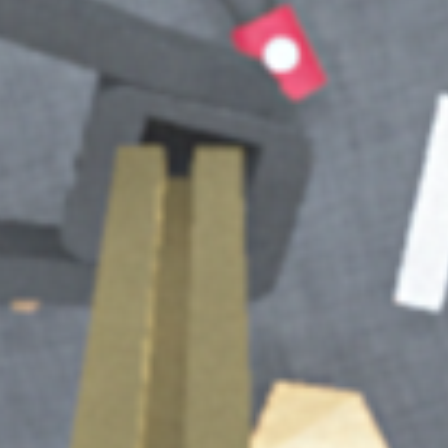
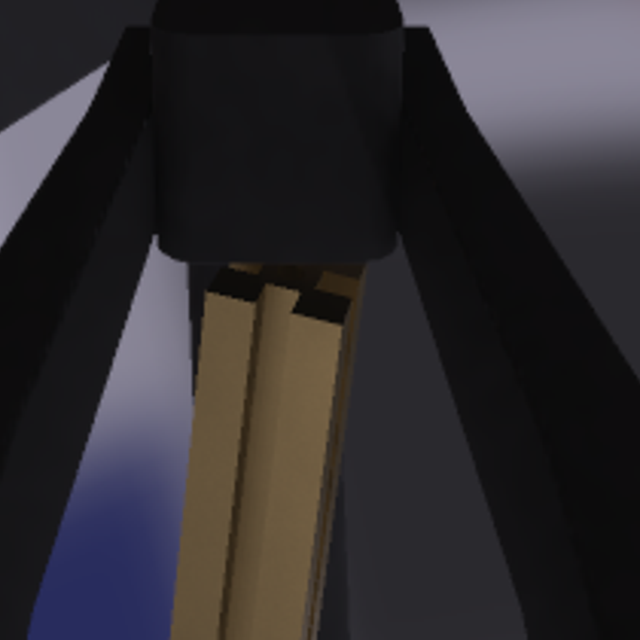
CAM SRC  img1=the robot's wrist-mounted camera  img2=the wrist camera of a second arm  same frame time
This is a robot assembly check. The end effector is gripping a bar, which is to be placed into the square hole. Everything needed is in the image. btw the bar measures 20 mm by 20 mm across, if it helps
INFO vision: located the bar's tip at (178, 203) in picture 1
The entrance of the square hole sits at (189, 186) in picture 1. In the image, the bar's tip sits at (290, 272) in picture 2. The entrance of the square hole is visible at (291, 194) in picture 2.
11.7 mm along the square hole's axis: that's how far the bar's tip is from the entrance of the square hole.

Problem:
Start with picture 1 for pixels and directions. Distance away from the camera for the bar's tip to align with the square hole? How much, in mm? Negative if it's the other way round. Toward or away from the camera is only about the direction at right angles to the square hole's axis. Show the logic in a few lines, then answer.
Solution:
Picture 1: tip at (178, 203), square hole at (189, 186)
Picture 2: tip at (290, 272), square hole at (291, 194)
Let g be the gap along the axis, d the offset away from picture 1's camera, and s the offset to the right in picture 1
s ≈ -1.9 mm
In picture 1 it looks 2.7 mm out along the axis: 0.28 g + 0.96 d + 0.01 s = 2.7
In picture 2 it looks 11.3 mm out along the axis: 0.88 g - 0.14 d - 0.44 s = 11.3
Solving: g = 11.8 mm, d = -0.6 mm
So: +0.6
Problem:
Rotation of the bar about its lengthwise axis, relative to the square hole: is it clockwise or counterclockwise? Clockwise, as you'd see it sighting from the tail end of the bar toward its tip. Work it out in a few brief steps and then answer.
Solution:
Across its tip, its midline runs from (118, 202) to (239, 204)
Matched to the square hole, that would run from (120, 188) to (237, 218)
So it's rolled about 15° counterclockwise
So: counterclockwise
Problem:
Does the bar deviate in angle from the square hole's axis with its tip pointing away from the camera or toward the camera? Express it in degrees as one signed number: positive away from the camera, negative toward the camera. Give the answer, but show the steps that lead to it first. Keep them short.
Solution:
If it were straight, the bar would be seen about 17° from end-on
It's seen about 23° from end-on
Its tail end leans 23 - 17 = 6° away from the camera, so its tip points toward the camera
So: -6
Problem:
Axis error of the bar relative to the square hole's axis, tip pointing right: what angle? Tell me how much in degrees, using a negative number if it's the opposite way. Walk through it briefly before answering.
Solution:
Tip at (178, 203)
50 mm back along its center line: (171, 343)
If it were straight, that would be at (183, 309)
The difference has a component of 14.5 px left
At about 7.31 px/mm, that's 14.5 / 7.31 = 2.0 mm
Its tail end leans asin(2.0 / 50) = 2° that way, so its tip points right
So: +2
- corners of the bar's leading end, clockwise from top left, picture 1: (118, 147), (240, 148), (238, 258), (119, 257)
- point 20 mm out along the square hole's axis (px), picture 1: (191, 221)
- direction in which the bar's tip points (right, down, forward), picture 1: [0.06, -0.40, 0.92]
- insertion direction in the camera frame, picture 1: [0.03, -0.30, 0.95]
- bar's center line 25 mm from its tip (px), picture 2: (273, 419)
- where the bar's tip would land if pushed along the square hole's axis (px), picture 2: (291, 201)
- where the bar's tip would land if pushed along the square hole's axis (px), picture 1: (178, 183)
